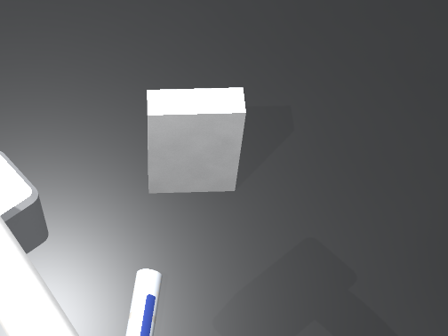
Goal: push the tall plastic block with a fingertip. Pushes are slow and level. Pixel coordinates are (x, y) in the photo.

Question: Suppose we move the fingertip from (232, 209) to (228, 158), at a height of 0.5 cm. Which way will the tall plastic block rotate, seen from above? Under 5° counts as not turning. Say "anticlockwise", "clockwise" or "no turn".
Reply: anticlockwise
